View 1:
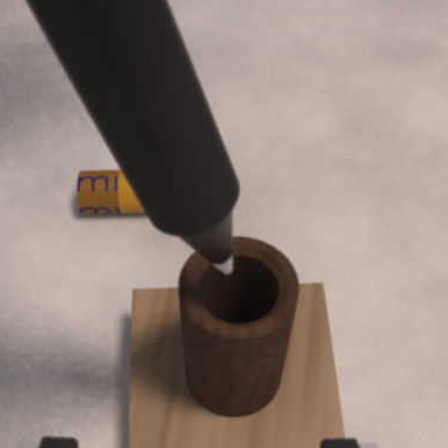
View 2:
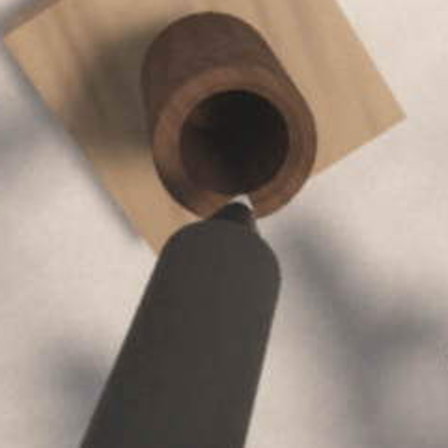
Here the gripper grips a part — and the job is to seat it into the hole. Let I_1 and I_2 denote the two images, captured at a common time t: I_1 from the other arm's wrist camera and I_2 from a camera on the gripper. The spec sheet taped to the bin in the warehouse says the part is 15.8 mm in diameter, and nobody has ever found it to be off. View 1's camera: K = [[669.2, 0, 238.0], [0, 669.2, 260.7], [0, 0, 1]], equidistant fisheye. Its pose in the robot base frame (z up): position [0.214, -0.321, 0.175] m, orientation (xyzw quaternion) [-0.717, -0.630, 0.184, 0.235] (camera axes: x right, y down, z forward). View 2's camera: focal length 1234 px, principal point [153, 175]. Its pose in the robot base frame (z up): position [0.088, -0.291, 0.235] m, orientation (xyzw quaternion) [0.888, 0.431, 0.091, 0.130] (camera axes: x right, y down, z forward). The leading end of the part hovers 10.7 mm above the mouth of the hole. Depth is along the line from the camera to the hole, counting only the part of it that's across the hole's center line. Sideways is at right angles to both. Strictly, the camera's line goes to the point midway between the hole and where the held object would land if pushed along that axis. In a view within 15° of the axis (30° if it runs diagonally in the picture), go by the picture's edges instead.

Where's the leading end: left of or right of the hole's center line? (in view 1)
left
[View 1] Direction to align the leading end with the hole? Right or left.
right
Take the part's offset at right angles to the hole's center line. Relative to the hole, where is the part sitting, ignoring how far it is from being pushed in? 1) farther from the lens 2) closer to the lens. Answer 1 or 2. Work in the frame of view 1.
2
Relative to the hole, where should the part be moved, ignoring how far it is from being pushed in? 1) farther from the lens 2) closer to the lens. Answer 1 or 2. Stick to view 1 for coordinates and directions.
1
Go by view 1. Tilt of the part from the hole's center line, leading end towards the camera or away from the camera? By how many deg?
towards, 0.2°
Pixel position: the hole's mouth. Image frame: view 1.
[238, 284]
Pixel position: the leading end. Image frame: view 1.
[227, 270]
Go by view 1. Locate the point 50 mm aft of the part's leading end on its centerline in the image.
[127, 61]
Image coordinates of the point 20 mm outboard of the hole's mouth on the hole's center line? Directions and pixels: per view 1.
[242, 223]
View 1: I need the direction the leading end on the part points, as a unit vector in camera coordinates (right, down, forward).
[0.25, 0.56, 0.79]
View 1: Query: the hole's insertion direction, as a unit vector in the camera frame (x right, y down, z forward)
[-0.03, 0.57, 0.82]
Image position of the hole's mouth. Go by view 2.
[235, 146]
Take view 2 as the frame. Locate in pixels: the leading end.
[242, 199]
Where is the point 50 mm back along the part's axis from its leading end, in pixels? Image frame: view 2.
[176, 408]
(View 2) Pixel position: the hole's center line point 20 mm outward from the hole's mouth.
[252, 189]
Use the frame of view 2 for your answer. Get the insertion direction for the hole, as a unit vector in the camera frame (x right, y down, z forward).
[-0.05, -0.31, 0.95]
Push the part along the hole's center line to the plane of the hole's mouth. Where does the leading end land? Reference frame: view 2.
[234, 176]
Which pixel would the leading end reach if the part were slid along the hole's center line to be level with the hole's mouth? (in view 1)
[226, 300]
